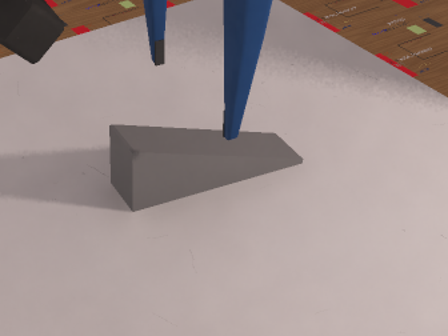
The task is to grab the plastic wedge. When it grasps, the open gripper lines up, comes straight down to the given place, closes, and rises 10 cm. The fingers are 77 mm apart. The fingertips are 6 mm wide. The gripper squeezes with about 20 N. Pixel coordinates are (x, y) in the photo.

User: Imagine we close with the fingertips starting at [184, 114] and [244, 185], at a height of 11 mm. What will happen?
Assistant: It's held firmly, and lifts cleanly.
